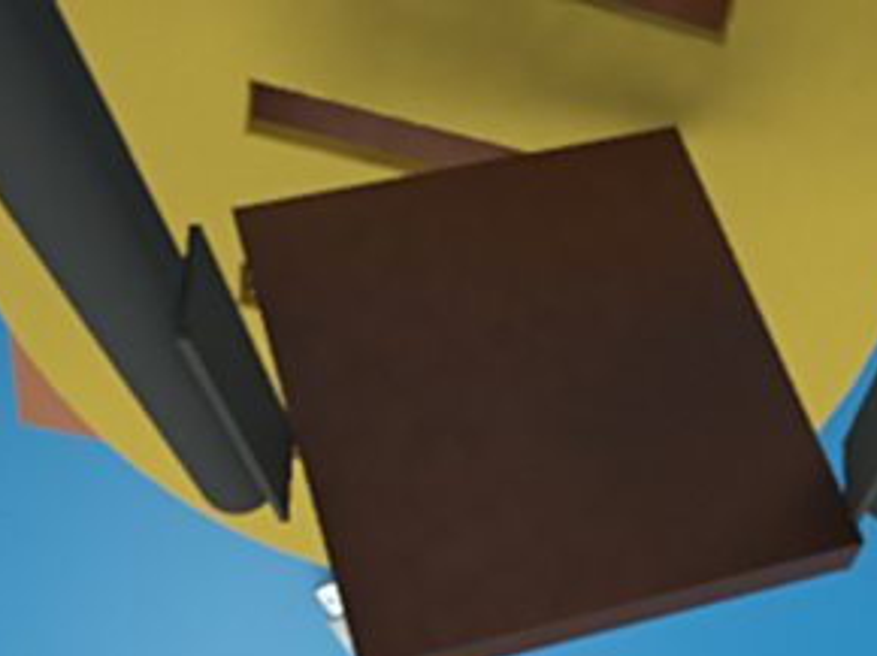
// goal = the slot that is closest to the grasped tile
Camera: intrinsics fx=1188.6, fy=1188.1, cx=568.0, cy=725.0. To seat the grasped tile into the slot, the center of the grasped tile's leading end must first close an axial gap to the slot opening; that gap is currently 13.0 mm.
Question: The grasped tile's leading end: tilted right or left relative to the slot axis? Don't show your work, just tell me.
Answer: Left

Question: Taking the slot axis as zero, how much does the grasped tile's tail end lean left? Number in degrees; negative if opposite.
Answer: -22

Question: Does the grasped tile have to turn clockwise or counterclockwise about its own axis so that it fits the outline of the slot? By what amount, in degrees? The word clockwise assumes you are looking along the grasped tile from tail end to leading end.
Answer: Clockwise, 13 degrees

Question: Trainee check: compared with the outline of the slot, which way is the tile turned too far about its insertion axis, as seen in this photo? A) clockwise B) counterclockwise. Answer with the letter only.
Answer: B

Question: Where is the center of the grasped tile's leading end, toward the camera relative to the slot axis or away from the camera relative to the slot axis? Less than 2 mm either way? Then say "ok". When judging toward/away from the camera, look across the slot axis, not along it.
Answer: Toward

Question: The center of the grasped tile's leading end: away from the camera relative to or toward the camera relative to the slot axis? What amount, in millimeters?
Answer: Toward, 3.3 mm

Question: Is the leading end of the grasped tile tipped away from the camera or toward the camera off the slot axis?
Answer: Toward
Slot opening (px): [464, 161]
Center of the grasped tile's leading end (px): [460, 182]
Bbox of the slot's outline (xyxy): [245, 79, 675, 236]
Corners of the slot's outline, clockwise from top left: [247, 79], [675, 191], [660, 236], [245, 131]
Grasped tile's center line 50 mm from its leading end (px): [583, 519]
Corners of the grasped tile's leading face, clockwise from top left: [229, 206], [676, 123], [669, 160], [239, 242]
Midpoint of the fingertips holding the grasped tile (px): [568, 482]
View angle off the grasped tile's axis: 46 degrees
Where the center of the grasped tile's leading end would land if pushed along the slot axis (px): [467, 137]
